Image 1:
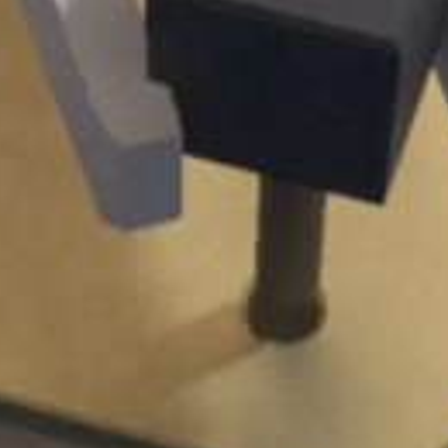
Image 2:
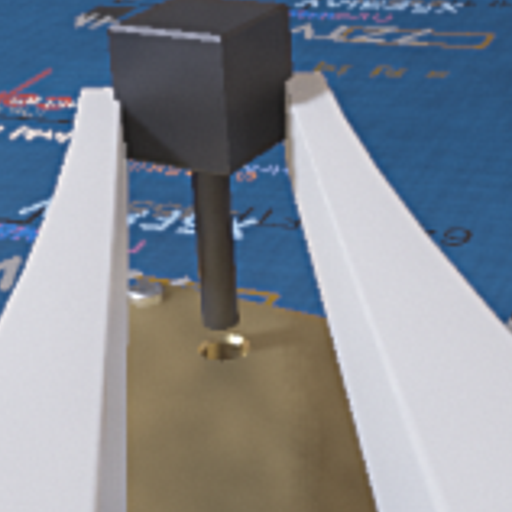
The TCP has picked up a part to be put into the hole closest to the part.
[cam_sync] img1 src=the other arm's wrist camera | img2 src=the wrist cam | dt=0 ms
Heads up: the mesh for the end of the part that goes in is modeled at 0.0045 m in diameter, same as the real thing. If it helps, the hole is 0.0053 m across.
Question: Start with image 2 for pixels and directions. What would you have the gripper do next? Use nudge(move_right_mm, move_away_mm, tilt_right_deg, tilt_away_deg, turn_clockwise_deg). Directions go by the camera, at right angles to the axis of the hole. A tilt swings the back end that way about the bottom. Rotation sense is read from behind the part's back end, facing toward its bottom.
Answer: nudge(0.2, 0.0, 0, 0, 0)
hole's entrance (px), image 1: [282, 306]
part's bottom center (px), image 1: [287, 279]
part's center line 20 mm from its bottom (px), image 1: [298, 107]
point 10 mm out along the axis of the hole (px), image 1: [287, 227]
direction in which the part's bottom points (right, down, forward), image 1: [0.03, 0.51, 0.86]
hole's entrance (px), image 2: [224, 347]
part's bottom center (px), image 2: [220, 321]
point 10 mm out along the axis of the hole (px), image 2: [218, 272]
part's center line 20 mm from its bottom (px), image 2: [209, 166]
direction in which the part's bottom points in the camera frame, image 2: [0.08, 0.95, 0.29]
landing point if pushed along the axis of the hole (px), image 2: [222, 347]
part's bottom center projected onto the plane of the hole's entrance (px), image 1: [285, 306]
